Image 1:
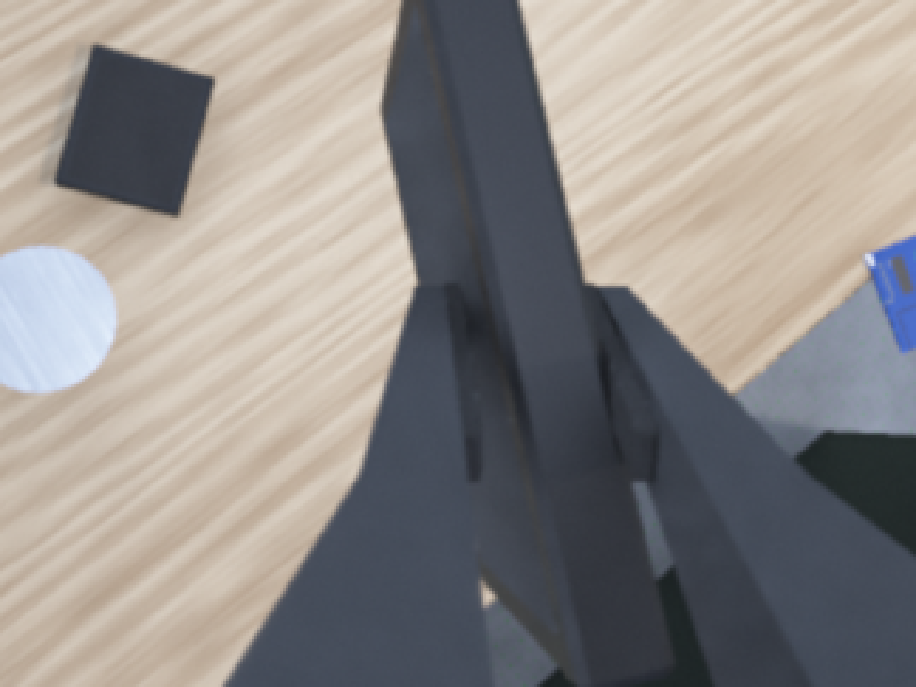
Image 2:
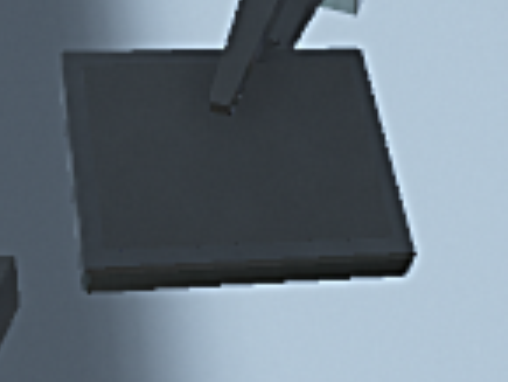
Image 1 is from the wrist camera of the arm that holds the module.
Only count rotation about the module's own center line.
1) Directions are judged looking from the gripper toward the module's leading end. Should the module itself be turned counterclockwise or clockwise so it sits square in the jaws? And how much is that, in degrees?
12° clockwise
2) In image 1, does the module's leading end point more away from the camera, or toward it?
Away
